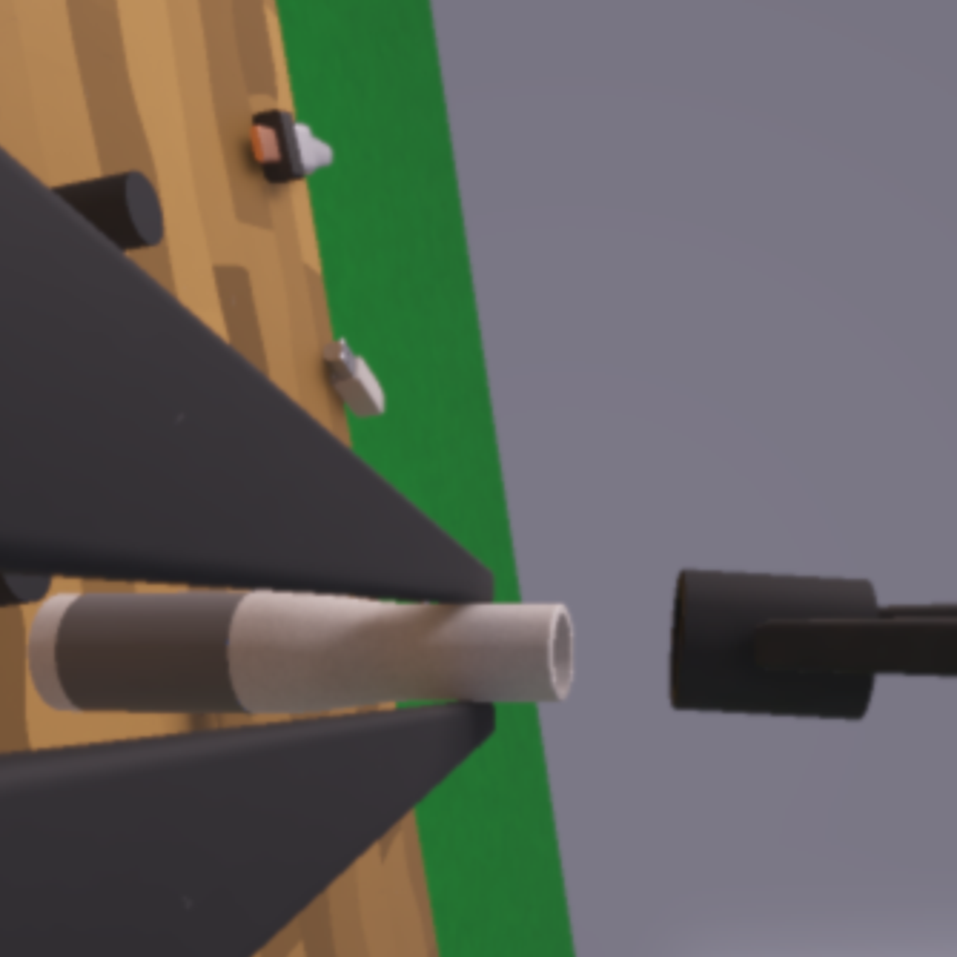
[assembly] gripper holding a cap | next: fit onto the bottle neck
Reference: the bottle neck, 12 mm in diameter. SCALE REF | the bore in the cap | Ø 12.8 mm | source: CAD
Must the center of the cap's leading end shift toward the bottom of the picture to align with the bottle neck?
Yes

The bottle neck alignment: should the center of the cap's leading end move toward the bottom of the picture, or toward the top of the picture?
Down

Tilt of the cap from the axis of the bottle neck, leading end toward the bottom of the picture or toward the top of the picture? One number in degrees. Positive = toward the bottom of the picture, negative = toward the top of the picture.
-3

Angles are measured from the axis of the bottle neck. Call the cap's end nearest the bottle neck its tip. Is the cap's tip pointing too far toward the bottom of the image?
No

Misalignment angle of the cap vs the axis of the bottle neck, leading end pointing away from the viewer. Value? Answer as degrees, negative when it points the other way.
-13

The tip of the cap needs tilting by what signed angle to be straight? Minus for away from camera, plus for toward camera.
-13°
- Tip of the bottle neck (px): [562, 653]
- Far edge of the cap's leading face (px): [670, 638]
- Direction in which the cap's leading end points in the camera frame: [-1.00, -0.06, 0.00]
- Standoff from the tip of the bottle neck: 13.9 mm
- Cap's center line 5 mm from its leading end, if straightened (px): [717, 639]
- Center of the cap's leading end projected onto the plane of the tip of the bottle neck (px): [562, 639]
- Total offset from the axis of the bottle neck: 1.7 mm
